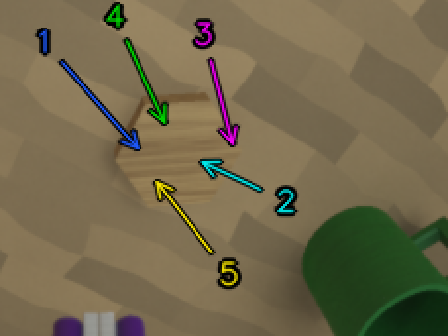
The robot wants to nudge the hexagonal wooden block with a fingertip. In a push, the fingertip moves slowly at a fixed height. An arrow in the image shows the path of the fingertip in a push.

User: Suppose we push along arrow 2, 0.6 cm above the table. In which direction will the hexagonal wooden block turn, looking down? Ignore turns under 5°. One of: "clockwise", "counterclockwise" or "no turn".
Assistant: no turn
